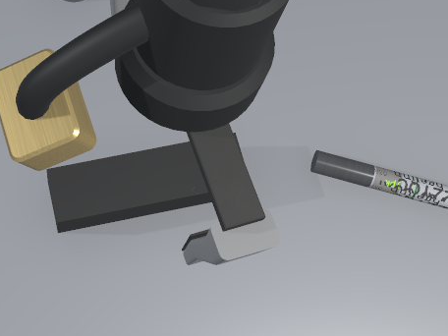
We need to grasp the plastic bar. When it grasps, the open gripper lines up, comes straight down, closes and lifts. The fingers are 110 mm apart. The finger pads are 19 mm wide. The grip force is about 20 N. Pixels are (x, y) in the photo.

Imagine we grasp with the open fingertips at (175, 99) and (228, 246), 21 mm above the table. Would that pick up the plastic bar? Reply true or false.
true
